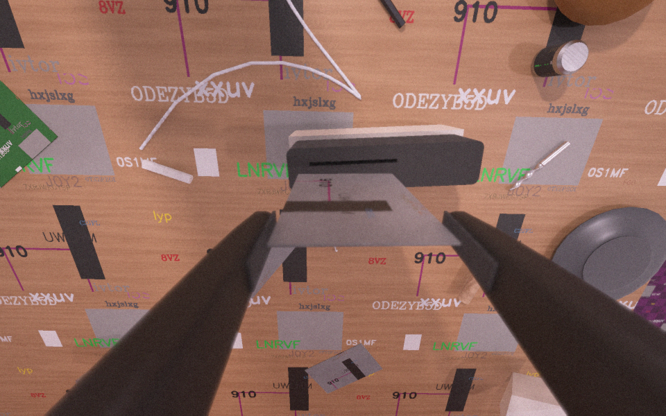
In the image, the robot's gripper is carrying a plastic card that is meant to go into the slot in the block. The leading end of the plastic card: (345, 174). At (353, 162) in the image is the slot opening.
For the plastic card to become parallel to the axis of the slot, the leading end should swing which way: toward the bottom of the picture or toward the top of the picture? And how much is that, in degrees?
2° up
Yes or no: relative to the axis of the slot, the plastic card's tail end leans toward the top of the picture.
yes
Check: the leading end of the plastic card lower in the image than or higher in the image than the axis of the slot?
lower
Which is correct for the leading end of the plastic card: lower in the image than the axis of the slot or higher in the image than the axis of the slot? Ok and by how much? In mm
3.6 mm lower
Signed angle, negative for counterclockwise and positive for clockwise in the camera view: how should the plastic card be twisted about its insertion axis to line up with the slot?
-2°
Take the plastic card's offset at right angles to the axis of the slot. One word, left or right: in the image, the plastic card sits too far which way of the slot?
left
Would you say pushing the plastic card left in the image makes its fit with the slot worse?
Yes
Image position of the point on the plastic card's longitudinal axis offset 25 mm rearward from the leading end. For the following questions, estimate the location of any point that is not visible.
(348, 186)
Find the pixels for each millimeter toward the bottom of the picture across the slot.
1.6
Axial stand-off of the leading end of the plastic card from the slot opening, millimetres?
Can't tell exactly when looking along the axis: roughly 7 to 25 mm. A side view would settle it.
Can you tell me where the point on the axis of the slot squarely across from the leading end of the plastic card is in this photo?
(355, 168)
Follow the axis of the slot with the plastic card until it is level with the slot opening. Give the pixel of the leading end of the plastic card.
(343, 168)
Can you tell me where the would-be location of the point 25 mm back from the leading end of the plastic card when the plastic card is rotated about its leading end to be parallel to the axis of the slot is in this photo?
(347, 187)
